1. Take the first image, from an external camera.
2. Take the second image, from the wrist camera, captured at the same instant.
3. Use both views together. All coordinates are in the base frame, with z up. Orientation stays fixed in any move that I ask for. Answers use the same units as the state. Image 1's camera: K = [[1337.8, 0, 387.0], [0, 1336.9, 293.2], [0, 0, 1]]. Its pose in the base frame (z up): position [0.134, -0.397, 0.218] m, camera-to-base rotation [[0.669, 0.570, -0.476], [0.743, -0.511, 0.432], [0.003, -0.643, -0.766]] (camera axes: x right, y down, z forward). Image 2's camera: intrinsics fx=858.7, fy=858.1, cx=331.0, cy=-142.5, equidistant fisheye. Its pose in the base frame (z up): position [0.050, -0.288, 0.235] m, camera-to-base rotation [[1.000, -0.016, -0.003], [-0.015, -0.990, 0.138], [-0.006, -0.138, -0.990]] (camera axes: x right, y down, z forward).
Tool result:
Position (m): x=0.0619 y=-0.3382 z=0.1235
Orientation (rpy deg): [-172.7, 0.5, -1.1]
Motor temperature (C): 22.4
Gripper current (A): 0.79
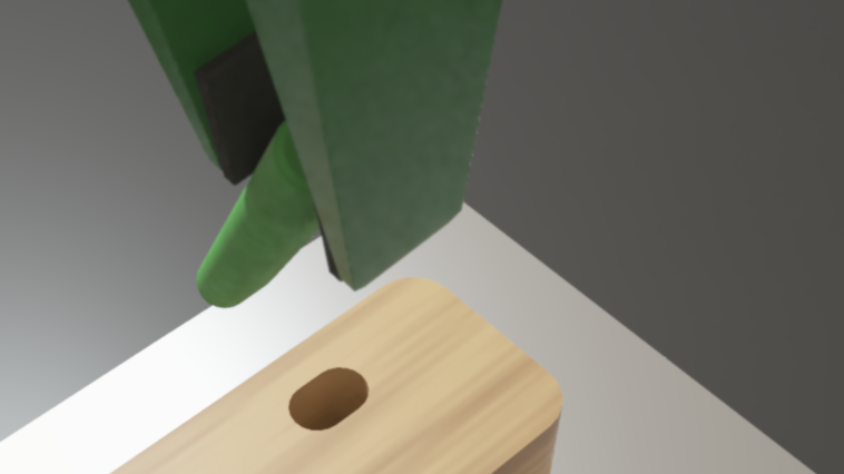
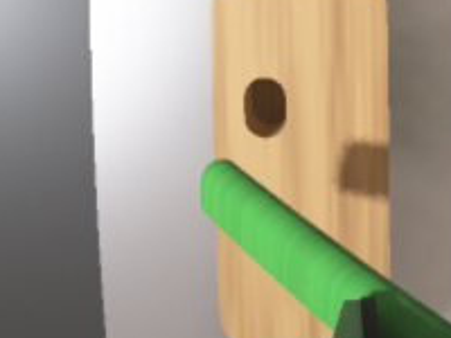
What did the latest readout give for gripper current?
0.79 A
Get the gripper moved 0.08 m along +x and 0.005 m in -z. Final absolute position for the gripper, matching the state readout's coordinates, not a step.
x=0.1419 y=-0.3382 z=0.1185
